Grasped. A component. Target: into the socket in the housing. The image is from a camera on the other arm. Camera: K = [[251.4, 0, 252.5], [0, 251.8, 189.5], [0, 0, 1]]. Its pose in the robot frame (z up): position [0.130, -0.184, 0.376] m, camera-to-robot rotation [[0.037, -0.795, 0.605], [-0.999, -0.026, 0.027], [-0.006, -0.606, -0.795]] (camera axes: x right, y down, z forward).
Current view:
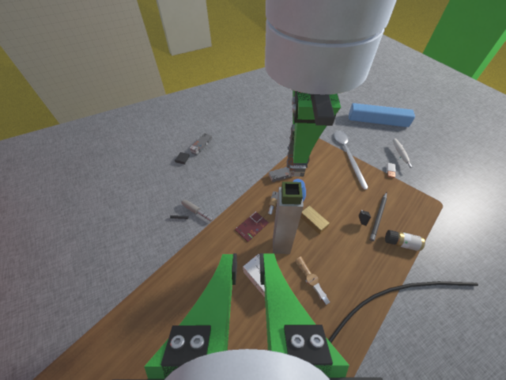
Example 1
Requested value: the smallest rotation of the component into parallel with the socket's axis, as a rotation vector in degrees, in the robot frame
[0, 0, 0]
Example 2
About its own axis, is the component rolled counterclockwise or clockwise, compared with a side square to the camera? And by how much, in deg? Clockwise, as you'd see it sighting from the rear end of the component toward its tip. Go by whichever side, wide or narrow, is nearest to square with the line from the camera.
11° counterclockwise
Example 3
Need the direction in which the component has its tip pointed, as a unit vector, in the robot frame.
[0.00, -0.01, -1.00]
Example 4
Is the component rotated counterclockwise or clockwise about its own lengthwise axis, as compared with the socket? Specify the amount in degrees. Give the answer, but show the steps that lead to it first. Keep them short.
Across its tip, its midline runs from [288, 171] to [302, 171]
Matched to the socket, that would run from [288, 171] to [302, 171]
So it's rolled about 0°
Answer: 0°
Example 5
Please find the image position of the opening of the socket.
[292, 189]
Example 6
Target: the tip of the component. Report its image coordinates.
[295, 171]
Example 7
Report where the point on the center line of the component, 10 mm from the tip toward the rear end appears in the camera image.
[297, 164]
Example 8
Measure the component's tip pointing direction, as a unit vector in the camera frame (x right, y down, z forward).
[0.01, 0.61, 0.80]
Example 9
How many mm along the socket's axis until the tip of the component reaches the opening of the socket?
29.1 mm
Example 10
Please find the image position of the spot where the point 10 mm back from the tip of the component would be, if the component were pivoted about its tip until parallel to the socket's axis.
[297, 164]
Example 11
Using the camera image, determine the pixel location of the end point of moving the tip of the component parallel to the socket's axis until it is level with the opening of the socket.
[292, 189]
